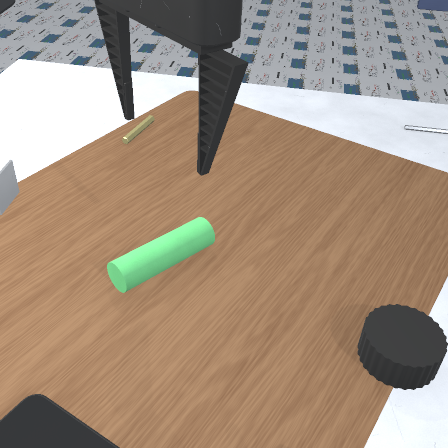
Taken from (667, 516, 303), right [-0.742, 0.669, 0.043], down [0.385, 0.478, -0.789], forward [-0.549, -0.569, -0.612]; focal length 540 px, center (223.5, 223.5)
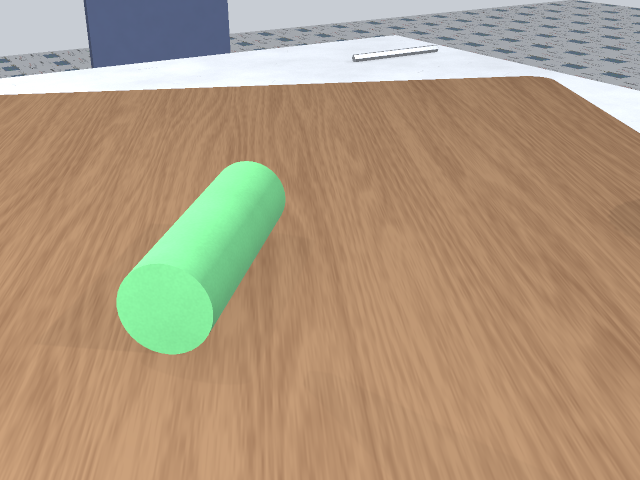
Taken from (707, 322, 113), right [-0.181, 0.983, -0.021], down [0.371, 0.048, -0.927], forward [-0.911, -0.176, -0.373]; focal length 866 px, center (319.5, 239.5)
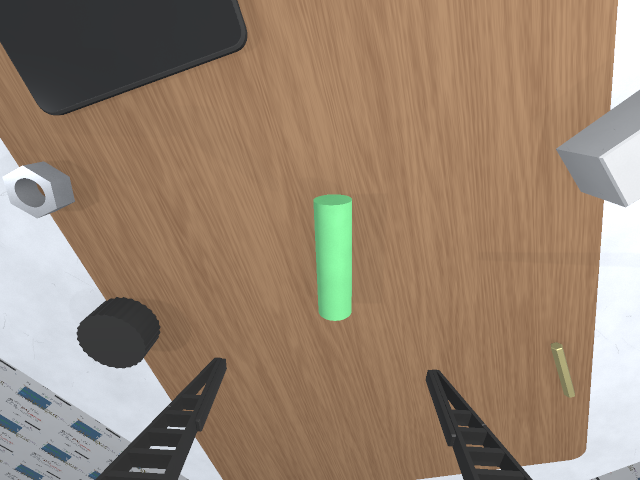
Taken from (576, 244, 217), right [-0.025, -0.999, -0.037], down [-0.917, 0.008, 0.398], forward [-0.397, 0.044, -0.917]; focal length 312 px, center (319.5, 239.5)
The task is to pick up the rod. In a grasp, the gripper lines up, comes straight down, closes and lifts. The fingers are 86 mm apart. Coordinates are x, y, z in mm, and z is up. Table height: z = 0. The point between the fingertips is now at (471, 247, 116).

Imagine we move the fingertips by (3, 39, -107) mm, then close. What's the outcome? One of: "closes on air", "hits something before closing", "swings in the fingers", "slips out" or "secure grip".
hits something before closing

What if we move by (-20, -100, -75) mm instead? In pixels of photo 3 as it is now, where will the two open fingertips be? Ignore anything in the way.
(414, 302) and (546, 309)

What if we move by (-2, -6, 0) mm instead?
(240, 367) and (439, 378)

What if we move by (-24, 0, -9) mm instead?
(239, 386) and (415, 396)

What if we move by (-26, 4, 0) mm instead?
(227, 405) and (412, 416)

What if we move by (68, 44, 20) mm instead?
(23, 238) and (316, 252)

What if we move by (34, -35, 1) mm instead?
(302, 298) and (529, 309)

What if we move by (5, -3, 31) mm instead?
(205, 422) and (463, 437)

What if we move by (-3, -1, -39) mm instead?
(251, 313) and (407, 321)
